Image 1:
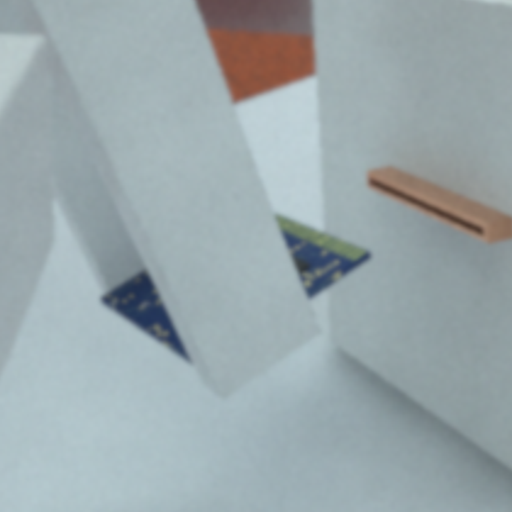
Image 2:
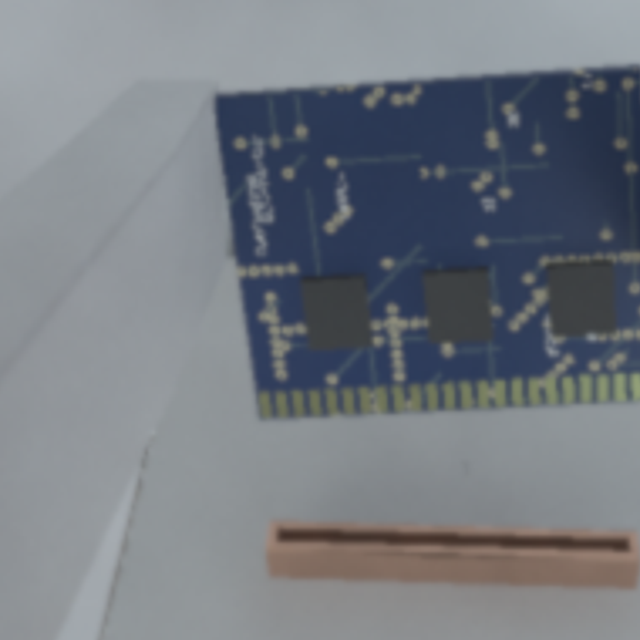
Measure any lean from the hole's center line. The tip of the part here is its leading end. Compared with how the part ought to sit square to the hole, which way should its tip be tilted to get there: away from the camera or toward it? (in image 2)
Away from the camera
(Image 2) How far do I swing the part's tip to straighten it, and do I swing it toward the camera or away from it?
18°, away from the camera
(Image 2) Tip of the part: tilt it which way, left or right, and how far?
5° to the left
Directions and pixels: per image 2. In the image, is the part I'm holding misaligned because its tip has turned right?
Yes
